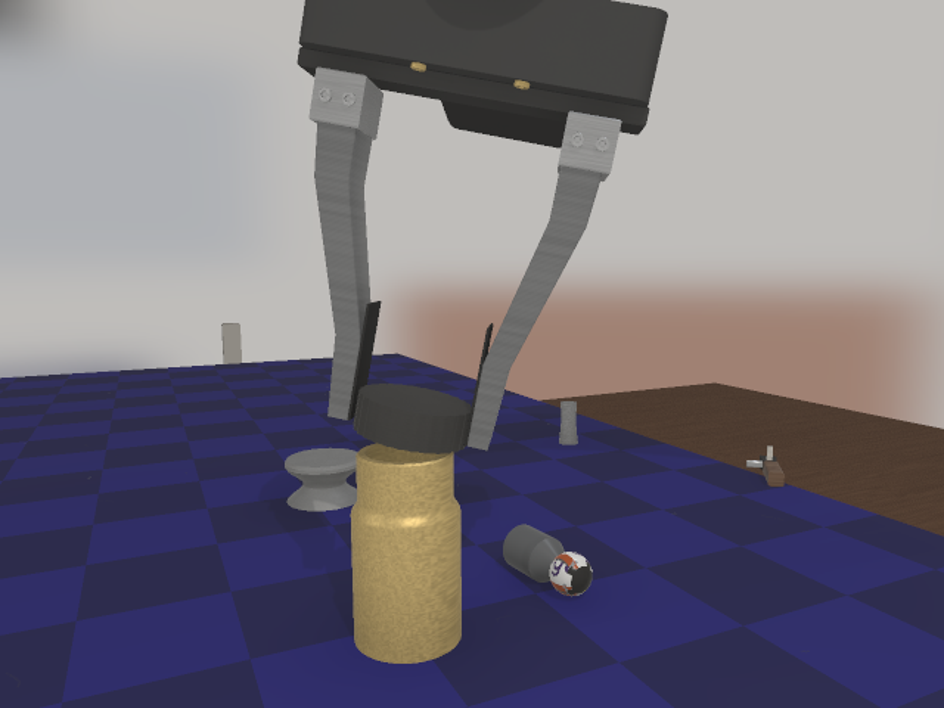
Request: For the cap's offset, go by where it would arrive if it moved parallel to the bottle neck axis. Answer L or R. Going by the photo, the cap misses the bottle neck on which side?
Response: R
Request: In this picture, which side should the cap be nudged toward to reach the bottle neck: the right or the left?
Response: It should be nudged toward the left.
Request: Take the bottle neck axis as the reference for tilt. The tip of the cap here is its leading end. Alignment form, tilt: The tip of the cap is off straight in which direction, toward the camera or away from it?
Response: The tip is off straight by 3° away from the camera.
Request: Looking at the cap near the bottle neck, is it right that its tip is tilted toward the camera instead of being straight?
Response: No
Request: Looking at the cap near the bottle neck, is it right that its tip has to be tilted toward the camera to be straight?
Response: Yes
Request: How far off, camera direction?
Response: 4 mm too far from the camera.
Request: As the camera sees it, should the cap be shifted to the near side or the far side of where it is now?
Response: the near side
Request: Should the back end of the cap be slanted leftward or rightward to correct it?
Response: It should be slanted leftward.
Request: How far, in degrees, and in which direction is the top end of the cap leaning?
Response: 11° to the right
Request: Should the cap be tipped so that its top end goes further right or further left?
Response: left
